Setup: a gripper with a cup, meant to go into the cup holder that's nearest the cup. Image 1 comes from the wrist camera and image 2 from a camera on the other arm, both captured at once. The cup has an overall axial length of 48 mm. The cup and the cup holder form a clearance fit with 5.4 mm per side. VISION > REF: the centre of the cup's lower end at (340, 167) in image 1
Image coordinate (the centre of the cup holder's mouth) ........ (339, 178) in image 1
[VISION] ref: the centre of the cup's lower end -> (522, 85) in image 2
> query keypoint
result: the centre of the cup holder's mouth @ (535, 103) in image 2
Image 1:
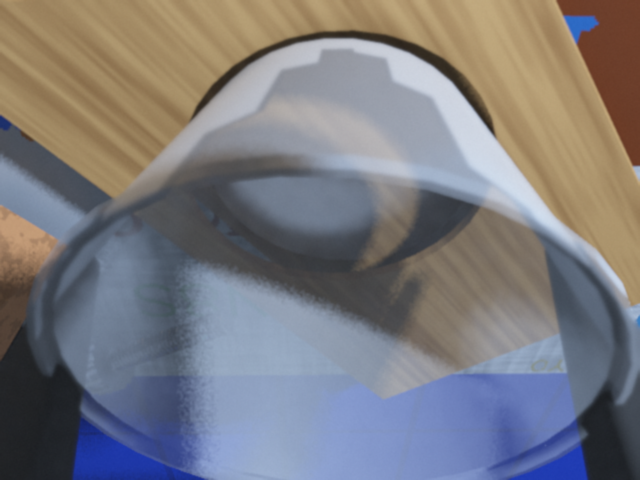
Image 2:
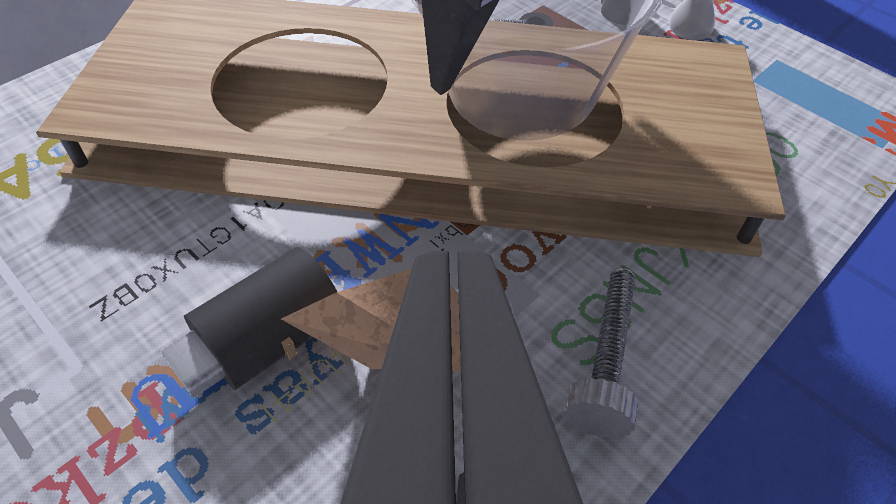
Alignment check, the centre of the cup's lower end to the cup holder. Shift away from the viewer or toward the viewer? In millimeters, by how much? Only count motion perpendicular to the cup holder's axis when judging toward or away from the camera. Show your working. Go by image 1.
Image 1: leading end at (340, 167), cup holder at (339, 178)
Image 2: leading end at (522, 85), cup holder at (535, 103)
Let g be the gap along the axis, d the offset away from image 1's camera, and s the offset to the right in image 1
s ≈ 0.3 mm
In image 1 it looks -2.1 mm out along the axis: 0.63 g + 0.77 d = -2.1
In image 2 it looks 5.6 mm out along the axis: 0.77 g - 0.31 d + 0.55 s = 5.6
Solving: g = 4.5 mm, d = -6.4 mm
So: away, 6.4 mm
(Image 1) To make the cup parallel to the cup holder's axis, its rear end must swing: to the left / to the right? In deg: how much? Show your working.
Leading end at (340, 167)
30 mm back along its center line: (332, 289)
If it were straight, that would be at (347, 287)
The difference has a component of 15.4 px to the left
At about 6.36 px/mm, that's 15.4 / 6.36 = 2.4 mm
Its rear end leans asin(2.4 / 30) = 5° that way, so its leading end points to the right
So: right, 5°
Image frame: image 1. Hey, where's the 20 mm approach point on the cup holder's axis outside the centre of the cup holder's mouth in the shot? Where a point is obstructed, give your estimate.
(343, 248)
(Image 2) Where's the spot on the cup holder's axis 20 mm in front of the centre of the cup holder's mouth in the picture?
(542, 57)
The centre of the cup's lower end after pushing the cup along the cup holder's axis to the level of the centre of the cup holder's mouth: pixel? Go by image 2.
(521, 95)
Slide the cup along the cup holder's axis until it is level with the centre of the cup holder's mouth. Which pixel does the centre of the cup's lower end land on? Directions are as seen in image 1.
(339, 153)
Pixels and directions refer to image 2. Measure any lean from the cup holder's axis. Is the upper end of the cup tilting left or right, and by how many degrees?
Left, 2 degrees
